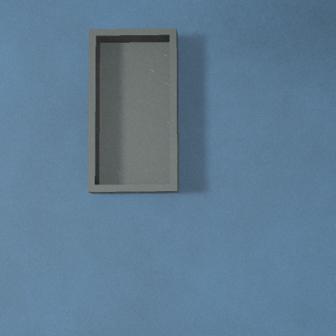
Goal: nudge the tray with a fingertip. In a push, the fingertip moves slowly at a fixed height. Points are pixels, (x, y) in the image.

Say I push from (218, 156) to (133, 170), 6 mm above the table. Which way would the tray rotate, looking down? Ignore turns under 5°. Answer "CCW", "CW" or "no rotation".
CW
